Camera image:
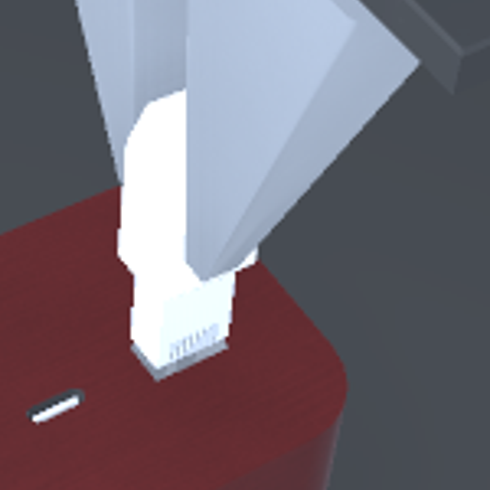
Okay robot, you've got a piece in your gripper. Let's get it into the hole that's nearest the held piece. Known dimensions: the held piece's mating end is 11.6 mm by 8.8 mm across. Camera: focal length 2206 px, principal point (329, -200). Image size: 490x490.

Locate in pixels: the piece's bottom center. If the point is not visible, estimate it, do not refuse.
(179, 338)

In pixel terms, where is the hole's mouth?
(179, 346)

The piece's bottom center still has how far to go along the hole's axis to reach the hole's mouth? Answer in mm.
5 mm

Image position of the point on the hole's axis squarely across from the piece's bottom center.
(182, 324)

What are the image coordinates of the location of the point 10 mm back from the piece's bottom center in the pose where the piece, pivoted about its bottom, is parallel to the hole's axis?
(186, 289)

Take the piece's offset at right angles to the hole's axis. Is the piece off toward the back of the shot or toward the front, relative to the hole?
Toward the front

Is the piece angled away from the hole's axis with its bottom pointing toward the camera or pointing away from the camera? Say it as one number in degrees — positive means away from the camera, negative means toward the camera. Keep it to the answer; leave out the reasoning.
-4

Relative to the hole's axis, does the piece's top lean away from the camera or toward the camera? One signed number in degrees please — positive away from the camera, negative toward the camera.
4

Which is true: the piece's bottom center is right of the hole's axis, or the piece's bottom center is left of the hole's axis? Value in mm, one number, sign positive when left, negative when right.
0
